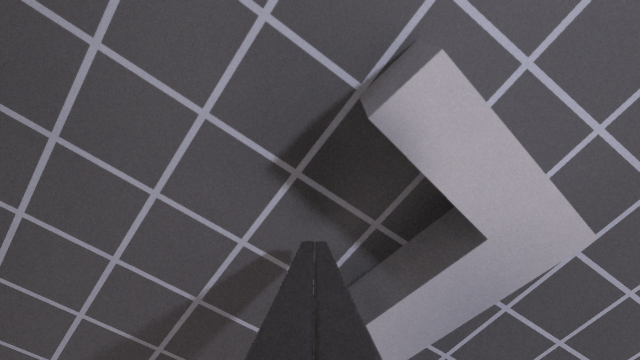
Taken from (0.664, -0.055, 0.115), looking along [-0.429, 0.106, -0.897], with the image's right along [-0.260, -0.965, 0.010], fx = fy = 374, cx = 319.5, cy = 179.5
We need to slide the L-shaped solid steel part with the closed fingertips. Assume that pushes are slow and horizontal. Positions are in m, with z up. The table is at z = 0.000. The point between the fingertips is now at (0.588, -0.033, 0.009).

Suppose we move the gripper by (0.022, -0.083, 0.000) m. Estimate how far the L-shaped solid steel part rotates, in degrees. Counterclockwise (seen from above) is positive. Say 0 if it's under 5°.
-36

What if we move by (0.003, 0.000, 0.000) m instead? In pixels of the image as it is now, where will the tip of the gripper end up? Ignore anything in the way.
(311, 239)

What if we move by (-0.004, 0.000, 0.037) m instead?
(317, 345)
